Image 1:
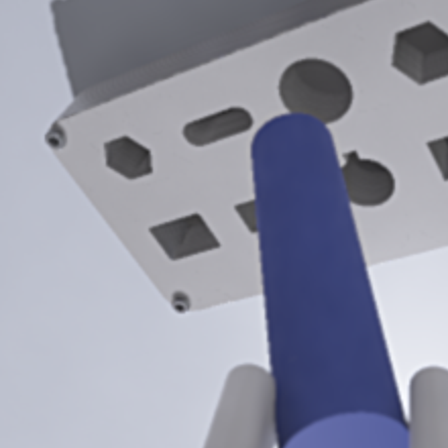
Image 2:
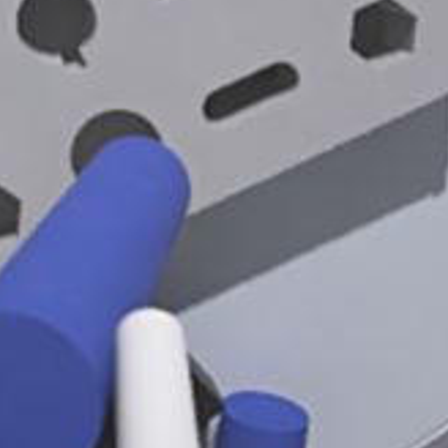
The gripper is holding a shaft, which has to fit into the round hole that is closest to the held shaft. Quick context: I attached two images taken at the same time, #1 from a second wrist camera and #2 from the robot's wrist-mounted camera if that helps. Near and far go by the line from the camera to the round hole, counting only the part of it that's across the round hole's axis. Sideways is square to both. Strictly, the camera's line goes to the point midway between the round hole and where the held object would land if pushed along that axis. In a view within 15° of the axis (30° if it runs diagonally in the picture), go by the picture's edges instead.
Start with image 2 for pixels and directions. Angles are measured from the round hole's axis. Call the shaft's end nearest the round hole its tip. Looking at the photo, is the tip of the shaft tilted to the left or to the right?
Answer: To the right.
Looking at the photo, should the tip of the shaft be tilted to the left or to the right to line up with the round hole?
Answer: To the left.
